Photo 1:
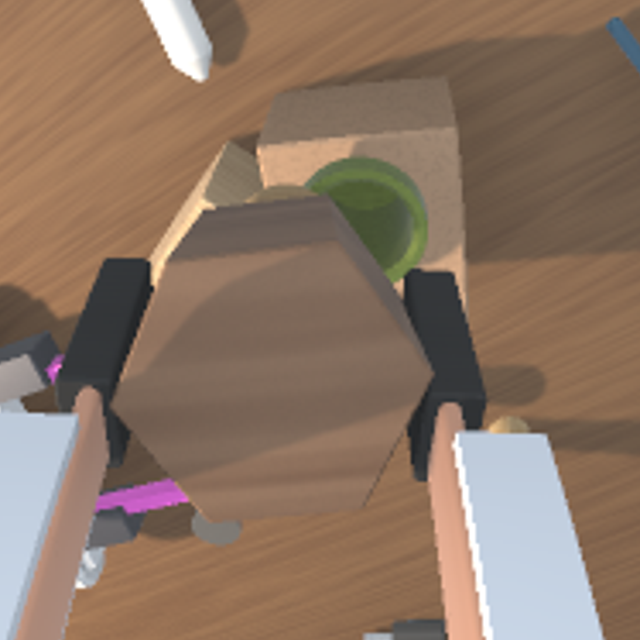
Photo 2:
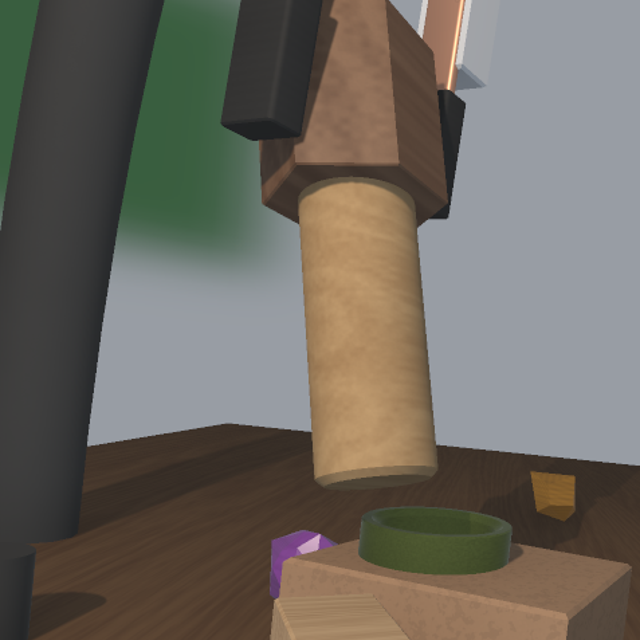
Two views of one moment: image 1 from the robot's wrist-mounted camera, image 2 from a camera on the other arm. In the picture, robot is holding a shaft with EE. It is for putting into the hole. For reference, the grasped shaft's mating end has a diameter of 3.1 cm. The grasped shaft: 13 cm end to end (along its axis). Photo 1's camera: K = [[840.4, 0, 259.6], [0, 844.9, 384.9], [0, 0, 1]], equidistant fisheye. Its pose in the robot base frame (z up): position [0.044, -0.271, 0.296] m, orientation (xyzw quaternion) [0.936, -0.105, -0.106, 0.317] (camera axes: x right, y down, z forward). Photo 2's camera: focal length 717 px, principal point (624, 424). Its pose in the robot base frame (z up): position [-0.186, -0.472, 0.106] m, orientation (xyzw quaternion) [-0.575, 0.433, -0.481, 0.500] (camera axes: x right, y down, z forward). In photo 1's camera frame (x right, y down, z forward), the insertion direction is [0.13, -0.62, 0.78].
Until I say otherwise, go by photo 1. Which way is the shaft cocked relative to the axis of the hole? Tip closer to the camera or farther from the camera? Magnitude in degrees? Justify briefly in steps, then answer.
If it were straight, the shaft would be seen about 29° from end-on
It's seen about 10° from end-on
Its rear end leans 29 - 10 = 19° closer to the camera, so its tip points farther from the camera
=> 19° farther
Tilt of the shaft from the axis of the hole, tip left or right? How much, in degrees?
3° left
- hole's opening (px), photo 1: (359, 232)
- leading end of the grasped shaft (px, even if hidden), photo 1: (285, 234)
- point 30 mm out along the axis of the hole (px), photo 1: (356, 283)
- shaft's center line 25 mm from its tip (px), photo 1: (284, 251)
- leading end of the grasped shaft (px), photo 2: (378, 482)
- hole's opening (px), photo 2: (439, 520)
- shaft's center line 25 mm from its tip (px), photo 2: (371, 391)
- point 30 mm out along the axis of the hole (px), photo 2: (450, 418)
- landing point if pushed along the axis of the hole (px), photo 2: (373, 526)
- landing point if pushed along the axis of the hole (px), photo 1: (289, 216)
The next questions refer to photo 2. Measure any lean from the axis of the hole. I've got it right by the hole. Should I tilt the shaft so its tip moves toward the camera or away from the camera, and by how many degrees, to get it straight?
Tip away from the camera, 15°
